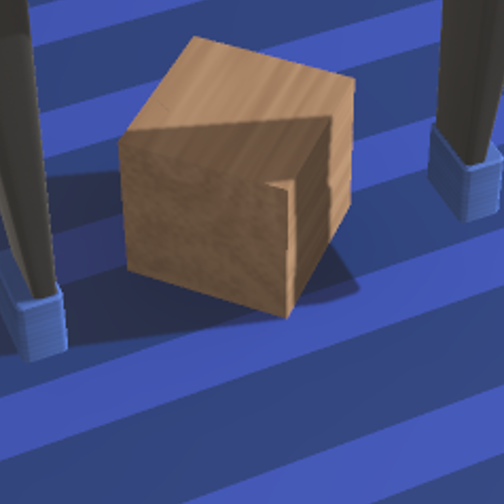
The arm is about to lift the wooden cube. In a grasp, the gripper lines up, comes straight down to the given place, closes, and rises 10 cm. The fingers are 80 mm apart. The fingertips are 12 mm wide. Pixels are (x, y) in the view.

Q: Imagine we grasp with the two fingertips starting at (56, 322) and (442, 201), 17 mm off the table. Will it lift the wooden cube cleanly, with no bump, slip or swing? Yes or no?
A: No
